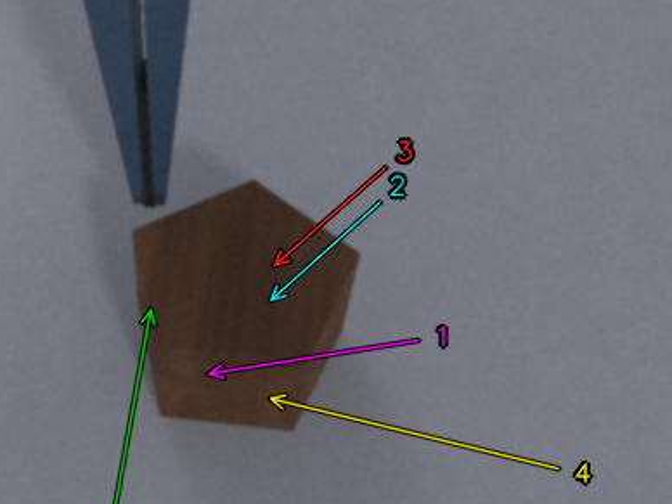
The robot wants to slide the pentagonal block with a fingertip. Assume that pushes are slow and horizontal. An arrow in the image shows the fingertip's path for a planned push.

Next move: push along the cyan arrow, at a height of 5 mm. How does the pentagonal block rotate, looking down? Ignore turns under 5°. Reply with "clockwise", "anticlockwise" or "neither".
neither
